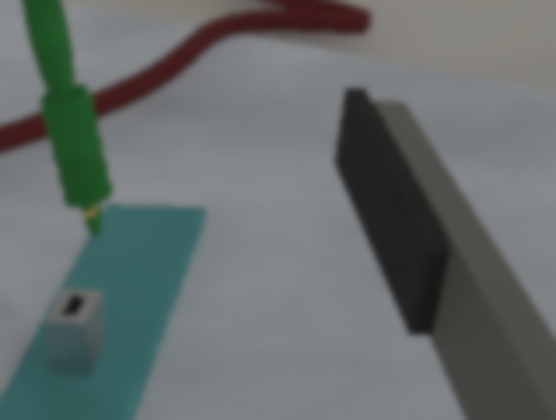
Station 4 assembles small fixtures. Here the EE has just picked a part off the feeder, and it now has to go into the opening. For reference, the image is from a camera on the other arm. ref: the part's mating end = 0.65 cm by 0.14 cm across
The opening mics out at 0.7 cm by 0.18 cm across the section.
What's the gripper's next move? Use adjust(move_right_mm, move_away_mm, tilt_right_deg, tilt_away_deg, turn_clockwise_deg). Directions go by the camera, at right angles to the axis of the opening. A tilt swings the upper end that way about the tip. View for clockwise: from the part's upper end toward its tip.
adjust(-4.3, -3.6, 10, 1, 0)
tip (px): [98, 232]
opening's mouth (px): [73, 305]
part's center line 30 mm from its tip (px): [52, 45]
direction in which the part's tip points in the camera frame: [0.25, 0.92, 0.29]
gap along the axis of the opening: 10.1 mm
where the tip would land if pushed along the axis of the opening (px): [101, 294]
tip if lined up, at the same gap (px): [69, 243]
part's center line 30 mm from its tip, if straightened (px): [86, 39]
